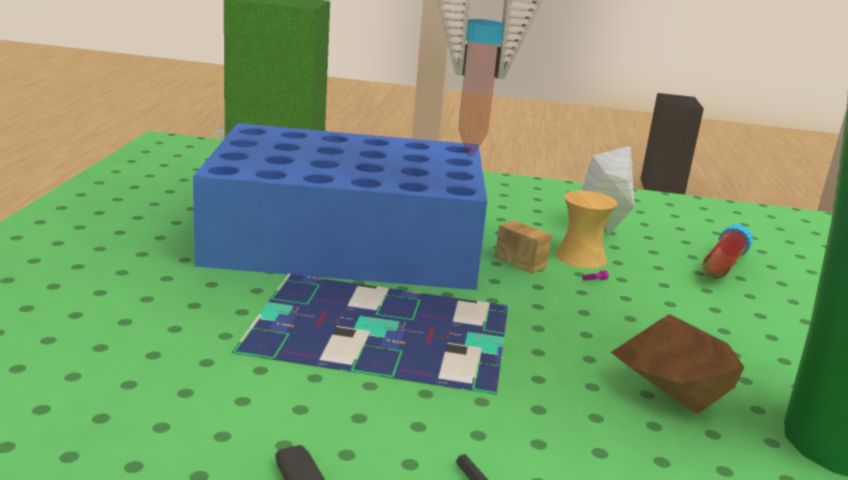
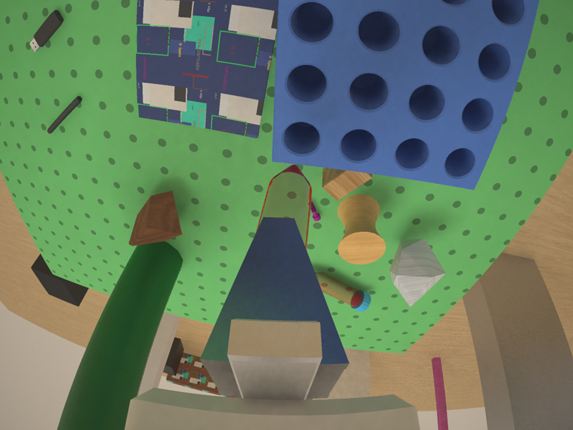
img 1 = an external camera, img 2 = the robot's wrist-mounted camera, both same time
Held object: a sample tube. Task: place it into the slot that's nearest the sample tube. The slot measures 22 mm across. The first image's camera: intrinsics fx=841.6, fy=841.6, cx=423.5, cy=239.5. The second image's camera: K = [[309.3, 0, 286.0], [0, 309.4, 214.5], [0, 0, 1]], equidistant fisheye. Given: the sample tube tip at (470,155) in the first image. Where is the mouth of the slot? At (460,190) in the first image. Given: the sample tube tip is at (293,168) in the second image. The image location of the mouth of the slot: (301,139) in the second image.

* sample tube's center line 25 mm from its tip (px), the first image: (474,121)
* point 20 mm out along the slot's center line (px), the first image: (463,164)
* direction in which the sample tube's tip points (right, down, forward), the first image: [-0.09, 0.92, 0.39]
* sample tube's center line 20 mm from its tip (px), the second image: (289,191)
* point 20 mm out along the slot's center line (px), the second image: (298,156)
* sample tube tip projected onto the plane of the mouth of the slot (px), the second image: (298,144)
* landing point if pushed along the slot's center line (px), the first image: (466,191)
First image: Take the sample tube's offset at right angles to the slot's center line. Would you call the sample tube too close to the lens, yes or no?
Yes
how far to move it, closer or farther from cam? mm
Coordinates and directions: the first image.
farther, 1.5 mm
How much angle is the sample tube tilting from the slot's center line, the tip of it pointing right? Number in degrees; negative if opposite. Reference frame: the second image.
0
